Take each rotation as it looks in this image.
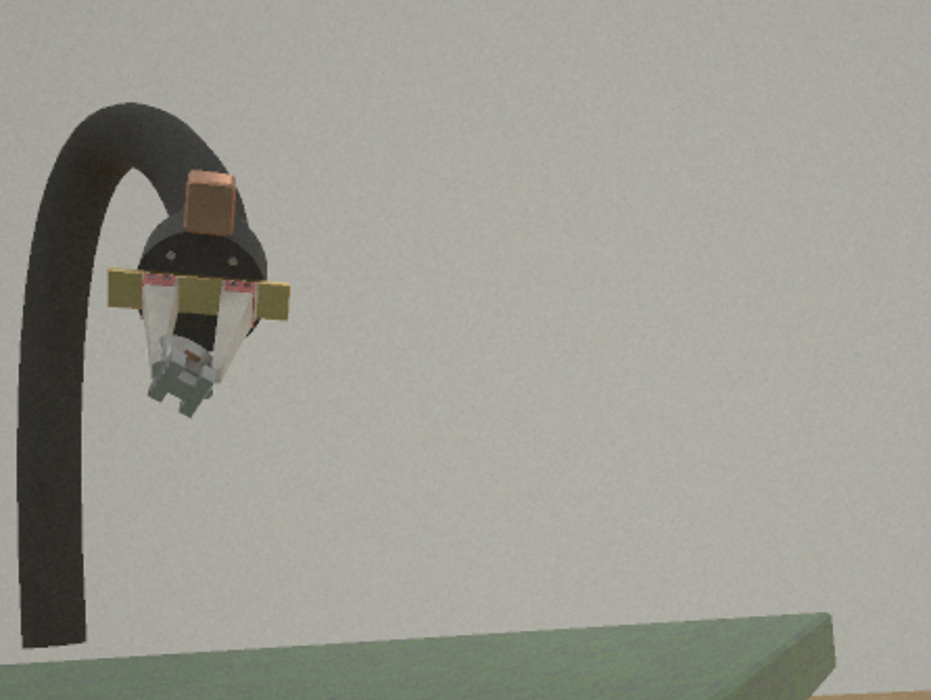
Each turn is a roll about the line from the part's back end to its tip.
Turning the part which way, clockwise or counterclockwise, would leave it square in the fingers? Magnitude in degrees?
28 degrees counterclockwise
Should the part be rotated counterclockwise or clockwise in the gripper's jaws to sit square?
Counterclockwise
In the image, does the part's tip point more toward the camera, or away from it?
Toward
